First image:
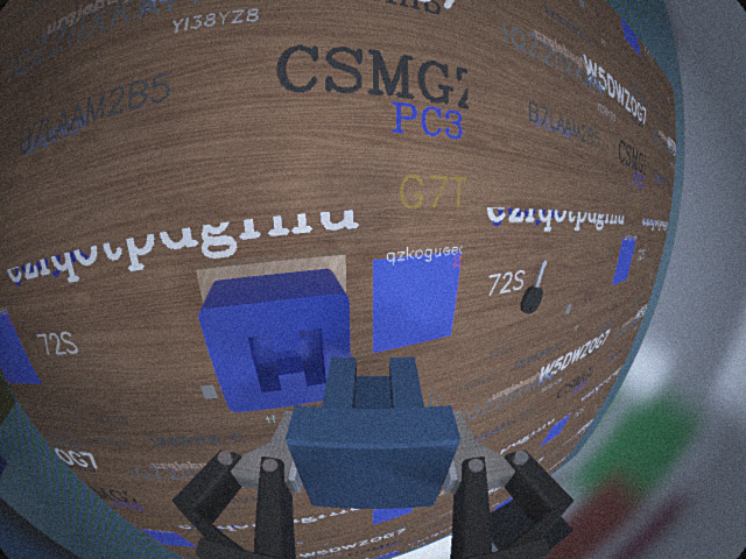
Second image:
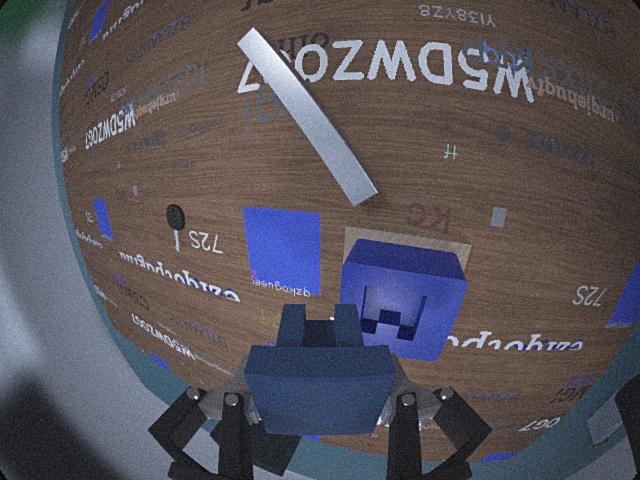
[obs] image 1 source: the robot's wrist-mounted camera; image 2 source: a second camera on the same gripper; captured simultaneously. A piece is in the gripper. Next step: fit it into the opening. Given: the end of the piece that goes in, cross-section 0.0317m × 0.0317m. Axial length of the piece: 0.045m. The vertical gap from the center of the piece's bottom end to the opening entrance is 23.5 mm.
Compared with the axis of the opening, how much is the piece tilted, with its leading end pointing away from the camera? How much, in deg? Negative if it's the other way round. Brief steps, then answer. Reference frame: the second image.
If it were straight, the piece would be seen about 47° from end-on
It's seen about 44° from end-on
Its back end leans 47 - 44 = 3° towards the camera, so its leading end points away from the camera
So: 3
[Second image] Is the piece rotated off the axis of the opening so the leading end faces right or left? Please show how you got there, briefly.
Leading end at (319, 330)
30 mm back along its center line: (319, 381)
If it were straight, that would be at (294, 378)
The difference has a component of 25.0 px right
At about 2.58 px/mm, that's 25.0 / 2.58 = 9.7 mm
Its back end leans asin(9.7 / 30) = 19° that way, so its leading end points left
So: Left
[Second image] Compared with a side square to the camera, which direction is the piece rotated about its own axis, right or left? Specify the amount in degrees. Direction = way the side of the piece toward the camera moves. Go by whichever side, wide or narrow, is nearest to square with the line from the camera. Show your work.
Across its leading end, its midline runs from (286, 329) to (353, 329)
Square to the camera, that would run from (286, 329) to (353, 329)
So it's rolled about 0°
So: 0°
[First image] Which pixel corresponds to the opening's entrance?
(289, 362)
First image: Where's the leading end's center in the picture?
(372, 387)
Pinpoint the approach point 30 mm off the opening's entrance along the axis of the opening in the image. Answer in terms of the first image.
(297, 410)
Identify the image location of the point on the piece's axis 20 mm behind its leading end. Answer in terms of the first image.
(372, 424)
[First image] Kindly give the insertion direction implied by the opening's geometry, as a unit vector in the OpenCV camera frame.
[-0.33, -0.35, 0.88]
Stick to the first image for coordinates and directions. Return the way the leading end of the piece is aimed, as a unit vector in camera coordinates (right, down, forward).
[0.00, -0.38, 0.92]
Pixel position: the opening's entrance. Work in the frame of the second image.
(390, 315)
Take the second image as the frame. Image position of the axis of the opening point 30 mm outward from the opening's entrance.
(383, 357)
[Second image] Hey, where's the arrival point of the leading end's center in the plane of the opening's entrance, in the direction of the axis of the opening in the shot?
(334, 302)
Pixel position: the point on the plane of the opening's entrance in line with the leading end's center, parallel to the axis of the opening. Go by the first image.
(356, 355)
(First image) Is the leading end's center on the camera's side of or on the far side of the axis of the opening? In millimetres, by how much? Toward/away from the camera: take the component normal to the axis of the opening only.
7.2 mm to the far side
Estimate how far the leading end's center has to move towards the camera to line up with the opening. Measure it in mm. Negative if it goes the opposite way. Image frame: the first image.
7.2
